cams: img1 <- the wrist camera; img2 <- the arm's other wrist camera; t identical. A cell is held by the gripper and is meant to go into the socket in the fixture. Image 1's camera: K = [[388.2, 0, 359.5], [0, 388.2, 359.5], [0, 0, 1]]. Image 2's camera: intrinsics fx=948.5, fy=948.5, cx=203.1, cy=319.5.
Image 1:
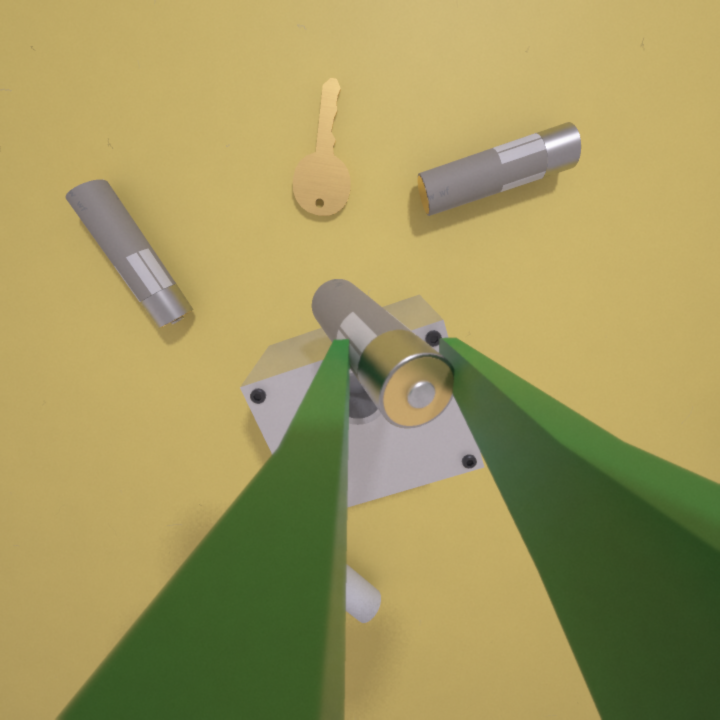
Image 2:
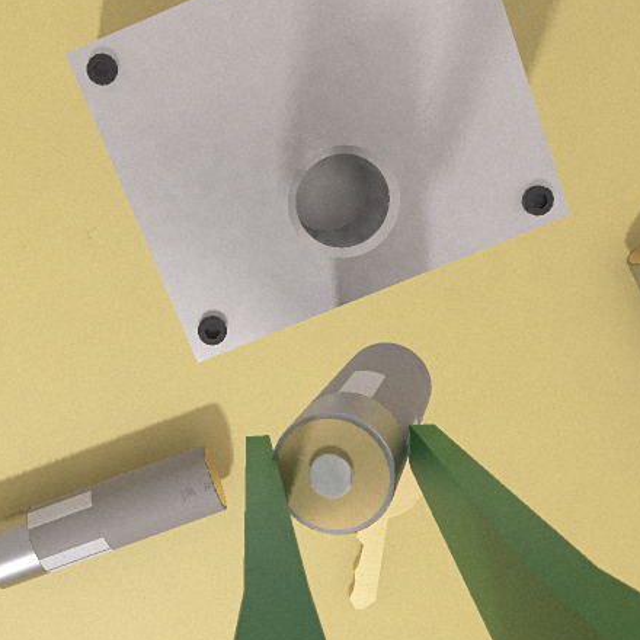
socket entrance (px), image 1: [358, 399]
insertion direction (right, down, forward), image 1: [-0.02, -0.33, 0.94]
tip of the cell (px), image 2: [386, 385]

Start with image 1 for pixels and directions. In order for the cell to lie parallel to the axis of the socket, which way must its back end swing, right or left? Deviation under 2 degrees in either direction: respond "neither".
left
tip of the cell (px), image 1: [336, 304]

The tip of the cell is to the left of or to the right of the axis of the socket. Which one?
left

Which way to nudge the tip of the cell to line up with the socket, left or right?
right

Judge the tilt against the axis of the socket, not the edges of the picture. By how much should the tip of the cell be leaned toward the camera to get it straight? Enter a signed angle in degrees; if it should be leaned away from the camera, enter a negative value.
-6°

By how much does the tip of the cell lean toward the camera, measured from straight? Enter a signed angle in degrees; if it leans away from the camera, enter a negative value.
6°
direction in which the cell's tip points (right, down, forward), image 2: [0.30, -0.13, 0.94]
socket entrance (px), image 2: [344, 202]
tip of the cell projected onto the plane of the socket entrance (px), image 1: [337, 302]
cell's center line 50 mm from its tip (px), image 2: [348, 447]
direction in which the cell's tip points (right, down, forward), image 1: [-0.32, -0.41, 0.85]

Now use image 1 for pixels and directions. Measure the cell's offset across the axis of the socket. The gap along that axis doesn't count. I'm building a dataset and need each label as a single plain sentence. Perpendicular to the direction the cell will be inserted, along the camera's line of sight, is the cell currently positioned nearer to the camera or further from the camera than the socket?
It is positioned nearer to the camera.

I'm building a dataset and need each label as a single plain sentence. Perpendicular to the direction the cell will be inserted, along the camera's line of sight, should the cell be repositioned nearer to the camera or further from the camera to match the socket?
It should be repositioned further from the camera.
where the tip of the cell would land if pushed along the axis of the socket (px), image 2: [384, 381]
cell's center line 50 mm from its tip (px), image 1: [391, 363]
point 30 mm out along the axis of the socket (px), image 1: [359, 438]
